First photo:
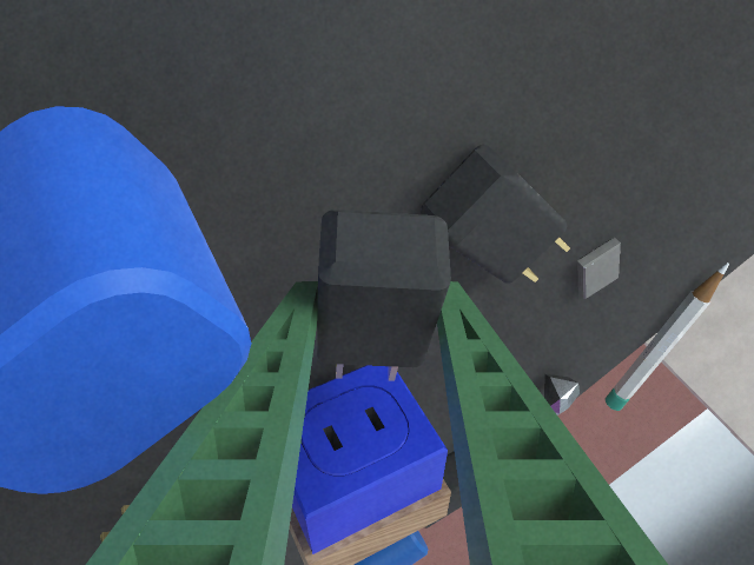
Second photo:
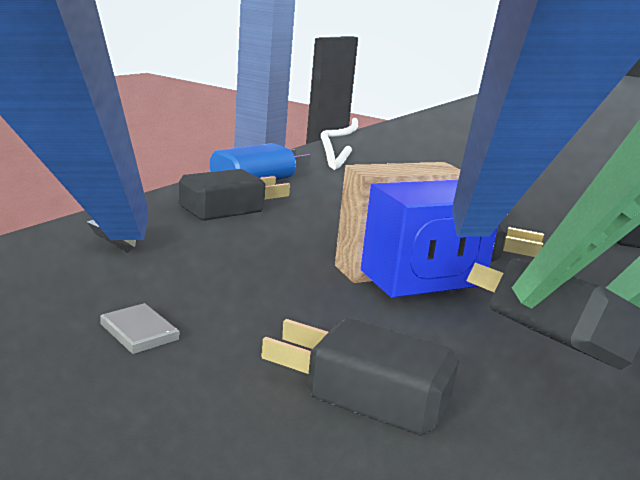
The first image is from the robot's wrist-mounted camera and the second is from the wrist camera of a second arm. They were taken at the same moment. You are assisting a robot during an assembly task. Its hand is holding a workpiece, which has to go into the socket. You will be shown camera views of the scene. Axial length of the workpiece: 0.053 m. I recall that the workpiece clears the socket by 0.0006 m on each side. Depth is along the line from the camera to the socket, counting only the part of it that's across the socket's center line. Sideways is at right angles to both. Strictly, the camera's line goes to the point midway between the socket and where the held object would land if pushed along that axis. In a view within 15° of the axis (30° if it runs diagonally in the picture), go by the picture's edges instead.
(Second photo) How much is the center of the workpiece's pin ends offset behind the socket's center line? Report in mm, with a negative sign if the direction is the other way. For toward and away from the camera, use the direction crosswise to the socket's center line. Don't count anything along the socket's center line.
-3.4

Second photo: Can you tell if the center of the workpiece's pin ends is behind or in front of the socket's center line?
In front

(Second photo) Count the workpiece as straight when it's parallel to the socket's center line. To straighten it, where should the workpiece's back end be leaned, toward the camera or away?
It should be leaned away from the camera.

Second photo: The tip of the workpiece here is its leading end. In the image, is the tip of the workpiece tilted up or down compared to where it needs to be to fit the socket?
down

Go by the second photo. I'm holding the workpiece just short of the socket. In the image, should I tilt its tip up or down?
Up

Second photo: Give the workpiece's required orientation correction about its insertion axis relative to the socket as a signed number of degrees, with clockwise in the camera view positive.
-27°
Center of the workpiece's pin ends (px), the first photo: (365, 368)
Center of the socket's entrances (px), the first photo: (353, 428)
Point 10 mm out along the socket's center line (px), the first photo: (352, 409)
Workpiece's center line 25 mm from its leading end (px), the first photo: (373, 317)
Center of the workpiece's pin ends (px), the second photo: (485, 279)
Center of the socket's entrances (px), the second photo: (446, 248)
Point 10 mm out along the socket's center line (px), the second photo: (463, 259)
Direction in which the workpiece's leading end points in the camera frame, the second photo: [-0.41, -0.20, 0.89]
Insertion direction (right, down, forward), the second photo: [-0.41, -0.37, 0.84]
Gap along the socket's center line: 27.0 mm
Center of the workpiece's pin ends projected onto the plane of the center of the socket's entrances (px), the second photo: (438, 247)
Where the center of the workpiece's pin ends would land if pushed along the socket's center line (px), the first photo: (366, 424)

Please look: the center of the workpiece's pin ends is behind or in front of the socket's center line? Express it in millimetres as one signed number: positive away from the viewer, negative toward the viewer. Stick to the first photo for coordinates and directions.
1.0

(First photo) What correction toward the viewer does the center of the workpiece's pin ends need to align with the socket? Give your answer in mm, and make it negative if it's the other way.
1.0
